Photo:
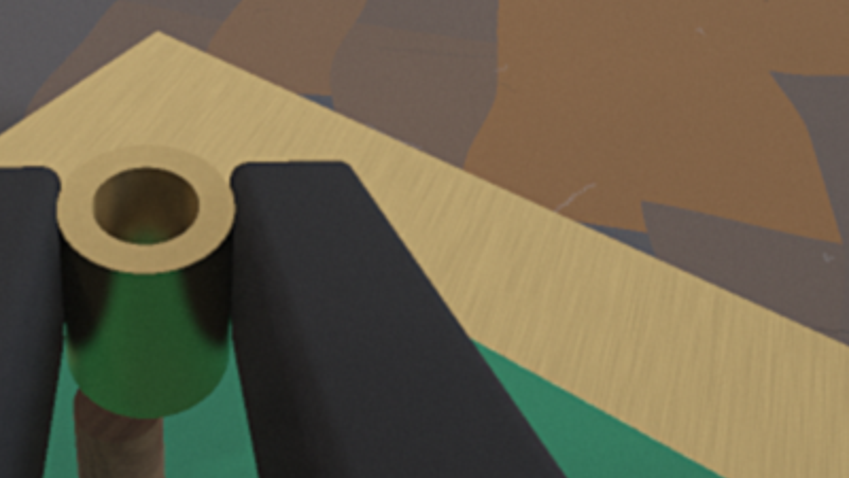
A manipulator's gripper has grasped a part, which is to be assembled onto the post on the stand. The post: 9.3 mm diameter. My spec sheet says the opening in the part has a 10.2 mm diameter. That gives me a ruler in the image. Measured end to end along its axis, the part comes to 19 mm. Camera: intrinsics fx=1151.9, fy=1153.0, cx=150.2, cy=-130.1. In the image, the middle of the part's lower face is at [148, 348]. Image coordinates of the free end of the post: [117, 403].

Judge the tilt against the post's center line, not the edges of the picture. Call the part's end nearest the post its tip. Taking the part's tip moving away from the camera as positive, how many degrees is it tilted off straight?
3°

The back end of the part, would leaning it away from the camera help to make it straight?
Yes

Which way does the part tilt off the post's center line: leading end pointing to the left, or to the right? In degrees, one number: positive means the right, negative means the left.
-1

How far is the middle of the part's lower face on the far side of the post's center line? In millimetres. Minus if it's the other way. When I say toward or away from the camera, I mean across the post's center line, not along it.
1

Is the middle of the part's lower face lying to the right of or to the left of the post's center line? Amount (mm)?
3 mm right

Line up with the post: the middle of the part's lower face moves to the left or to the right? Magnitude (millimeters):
3 mm left

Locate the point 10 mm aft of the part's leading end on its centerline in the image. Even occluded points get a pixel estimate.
[146, 277]

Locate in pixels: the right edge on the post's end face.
[162, 400]

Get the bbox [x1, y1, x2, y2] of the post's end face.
[73, 366, 162, 442]

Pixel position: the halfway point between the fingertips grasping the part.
[146, 262]

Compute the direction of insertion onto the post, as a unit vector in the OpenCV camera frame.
[0.03, 0.90, 0.43]

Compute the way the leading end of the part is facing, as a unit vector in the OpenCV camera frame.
[0.01, 0.89, 0.46]

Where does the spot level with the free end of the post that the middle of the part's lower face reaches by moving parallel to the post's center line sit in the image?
[149, 396]
